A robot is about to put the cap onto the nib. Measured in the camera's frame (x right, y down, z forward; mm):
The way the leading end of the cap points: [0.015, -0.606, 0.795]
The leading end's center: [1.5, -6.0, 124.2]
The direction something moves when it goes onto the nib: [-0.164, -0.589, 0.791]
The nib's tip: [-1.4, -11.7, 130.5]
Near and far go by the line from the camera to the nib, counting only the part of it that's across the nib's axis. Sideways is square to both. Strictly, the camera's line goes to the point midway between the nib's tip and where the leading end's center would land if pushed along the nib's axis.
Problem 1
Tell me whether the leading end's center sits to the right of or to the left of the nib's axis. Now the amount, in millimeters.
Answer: Right, 1 mm

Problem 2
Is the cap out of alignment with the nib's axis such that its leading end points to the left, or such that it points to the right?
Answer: Right

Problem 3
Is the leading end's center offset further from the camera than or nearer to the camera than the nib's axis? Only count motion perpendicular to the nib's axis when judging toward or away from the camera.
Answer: Further
